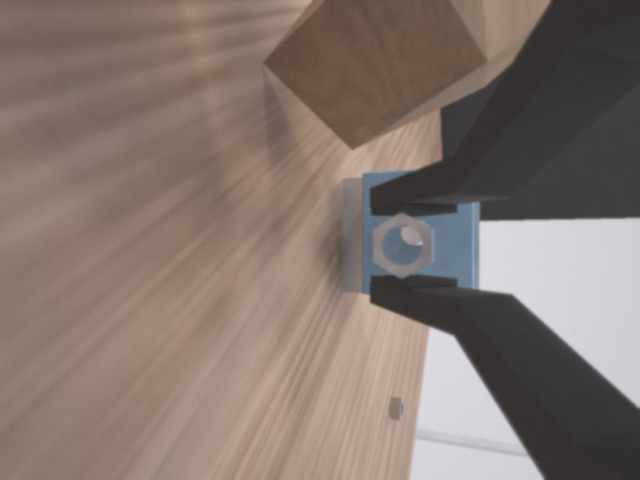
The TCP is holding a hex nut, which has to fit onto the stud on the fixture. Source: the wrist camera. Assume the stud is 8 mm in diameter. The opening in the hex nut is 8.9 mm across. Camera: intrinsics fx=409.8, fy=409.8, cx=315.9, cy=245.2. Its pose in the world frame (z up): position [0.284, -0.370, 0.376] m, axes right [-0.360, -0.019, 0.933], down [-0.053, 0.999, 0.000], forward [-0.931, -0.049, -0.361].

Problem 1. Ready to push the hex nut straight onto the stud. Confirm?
Not yet. Move the hex nut 2.3 mm left and 4.1 mm toward the top of the picture. Then guide it straight on.

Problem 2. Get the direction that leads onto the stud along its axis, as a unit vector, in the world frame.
[-1.00, -0.05, 0.00]

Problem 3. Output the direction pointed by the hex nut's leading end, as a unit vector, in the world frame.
[-1.00, -0.05, 0.00]

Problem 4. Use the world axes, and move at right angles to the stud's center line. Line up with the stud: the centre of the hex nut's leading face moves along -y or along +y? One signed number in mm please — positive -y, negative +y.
4.1
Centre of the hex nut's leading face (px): [406, 245]
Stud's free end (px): [413, 232]
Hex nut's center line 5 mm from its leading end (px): [402, 245]
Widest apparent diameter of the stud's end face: 26 px
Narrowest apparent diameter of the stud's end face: 25 px
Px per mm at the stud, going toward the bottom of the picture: 3.3
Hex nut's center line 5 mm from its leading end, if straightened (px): [402, 245]
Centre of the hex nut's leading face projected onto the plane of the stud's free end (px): [421, 245]
